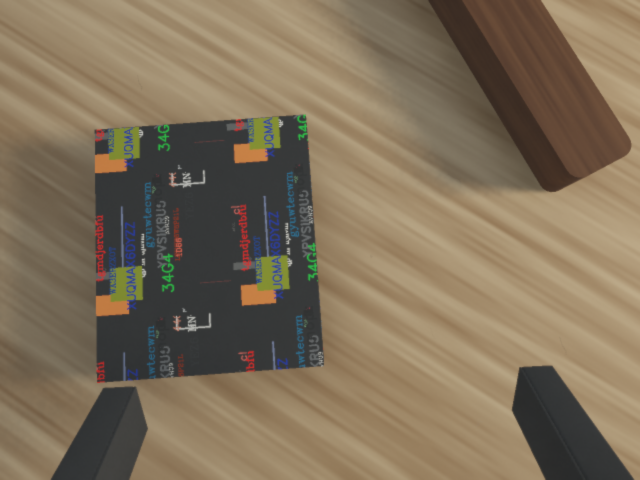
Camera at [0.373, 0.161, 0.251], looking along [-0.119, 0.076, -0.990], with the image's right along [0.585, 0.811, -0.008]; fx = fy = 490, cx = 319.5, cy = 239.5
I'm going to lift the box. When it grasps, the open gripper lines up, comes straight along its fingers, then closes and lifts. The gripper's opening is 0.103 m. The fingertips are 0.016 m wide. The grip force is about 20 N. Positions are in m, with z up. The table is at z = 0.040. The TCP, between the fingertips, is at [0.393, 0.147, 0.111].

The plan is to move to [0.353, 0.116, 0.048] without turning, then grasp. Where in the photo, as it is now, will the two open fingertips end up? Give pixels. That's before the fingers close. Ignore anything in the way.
[80, 340] and [333, 328]

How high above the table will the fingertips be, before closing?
0.008 m

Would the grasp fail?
No.
